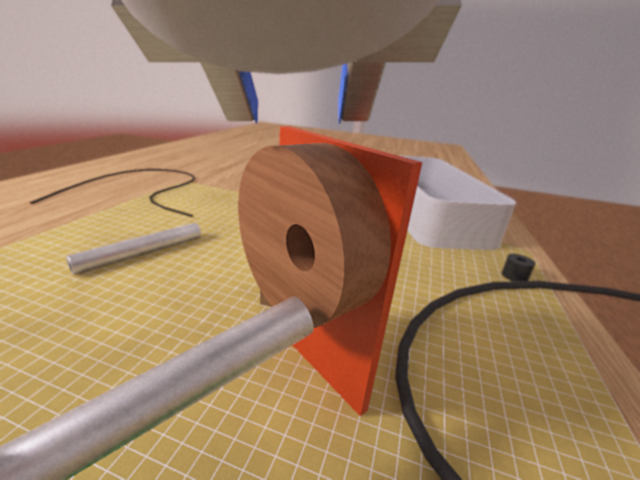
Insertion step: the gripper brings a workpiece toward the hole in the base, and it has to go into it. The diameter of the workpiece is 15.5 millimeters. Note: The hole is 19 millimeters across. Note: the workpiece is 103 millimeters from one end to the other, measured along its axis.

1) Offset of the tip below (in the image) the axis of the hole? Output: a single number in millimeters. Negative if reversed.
+24.1

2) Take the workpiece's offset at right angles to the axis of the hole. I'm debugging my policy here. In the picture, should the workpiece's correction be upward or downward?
Upward

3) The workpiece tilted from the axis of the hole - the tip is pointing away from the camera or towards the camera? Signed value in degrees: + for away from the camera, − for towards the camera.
-7

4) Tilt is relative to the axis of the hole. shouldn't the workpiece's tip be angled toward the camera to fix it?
no

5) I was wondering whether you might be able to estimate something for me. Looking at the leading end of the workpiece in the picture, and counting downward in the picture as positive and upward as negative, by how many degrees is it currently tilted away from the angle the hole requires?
-5°

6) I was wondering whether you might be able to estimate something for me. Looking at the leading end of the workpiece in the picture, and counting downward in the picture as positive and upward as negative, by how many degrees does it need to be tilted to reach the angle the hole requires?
+5°
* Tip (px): (301, 315)
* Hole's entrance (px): (299, 248)
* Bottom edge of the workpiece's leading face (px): (309, 334)
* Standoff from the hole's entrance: 6.9 mm
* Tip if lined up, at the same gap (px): (284, 252)
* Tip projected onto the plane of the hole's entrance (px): (315, 308)
